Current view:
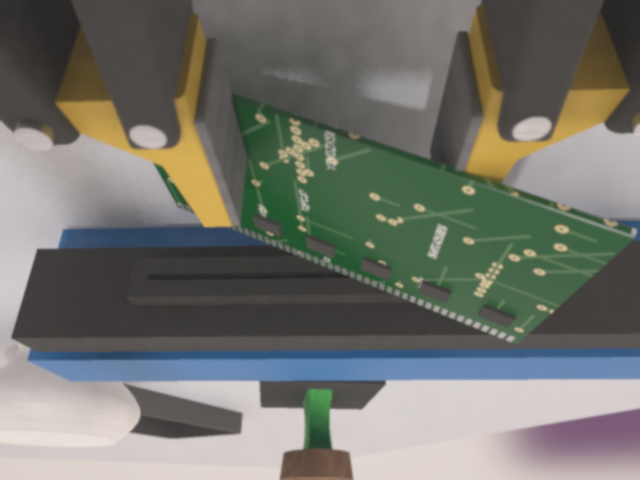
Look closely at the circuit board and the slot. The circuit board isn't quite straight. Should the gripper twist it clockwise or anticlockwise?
anticlockwise
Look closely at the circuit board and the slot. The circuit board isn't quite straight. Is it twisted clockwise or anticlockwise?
clockwise
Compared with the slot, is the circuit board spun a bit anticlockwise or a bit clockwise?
clockwise
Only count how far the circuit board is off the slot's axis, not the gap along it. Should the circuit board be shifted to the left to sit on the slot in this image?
Yes
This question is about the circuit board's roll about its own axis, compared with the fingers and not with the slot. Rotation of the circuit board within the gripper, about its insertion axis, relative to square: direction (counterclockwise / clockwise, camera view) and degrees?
clockwise, 24.5°
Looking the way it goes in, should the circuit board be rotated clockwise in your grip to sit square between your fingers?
No
